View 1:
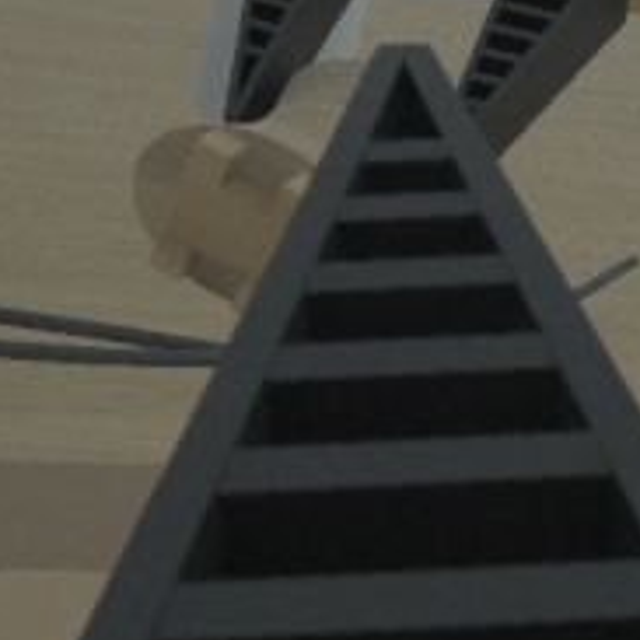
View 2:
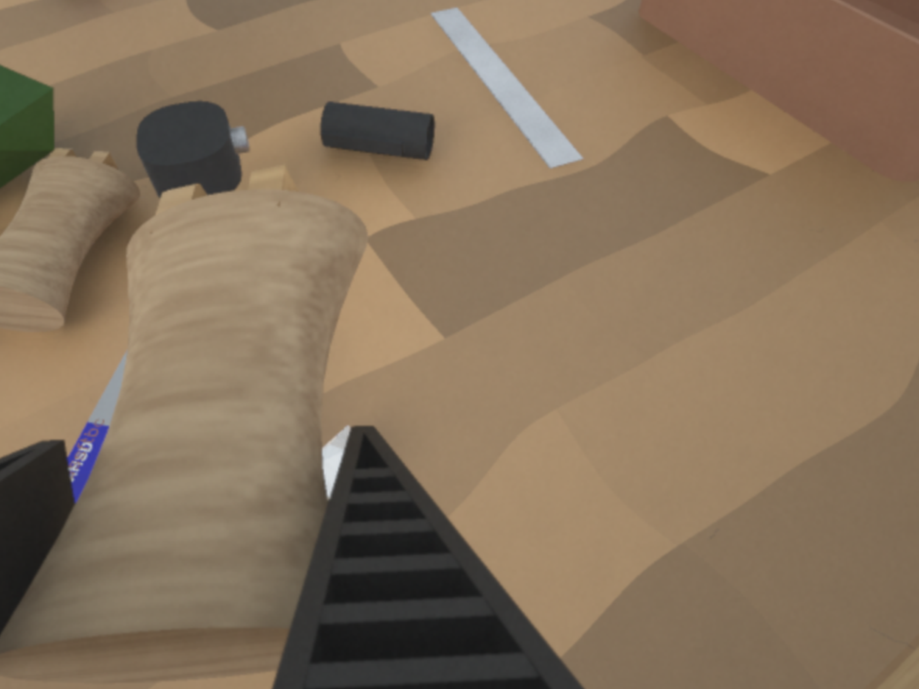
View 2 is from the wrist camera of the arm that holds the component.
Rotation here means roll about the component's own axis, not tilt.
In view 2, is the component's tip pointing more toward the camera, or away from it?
Away
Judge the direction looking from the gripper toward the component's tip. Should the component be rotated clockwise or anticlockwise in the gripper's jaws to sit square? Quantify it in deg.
12° clockwise
